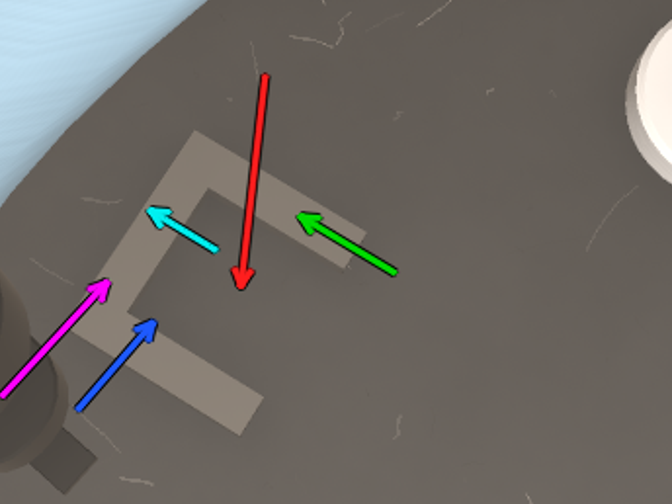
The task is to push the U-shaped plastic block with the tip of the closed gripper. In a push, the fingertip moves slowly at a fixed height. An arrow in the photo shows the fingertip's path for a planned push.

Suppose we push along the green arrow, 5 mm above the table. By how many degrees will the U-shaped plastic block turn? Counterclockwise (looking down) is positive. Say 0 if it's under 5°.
16
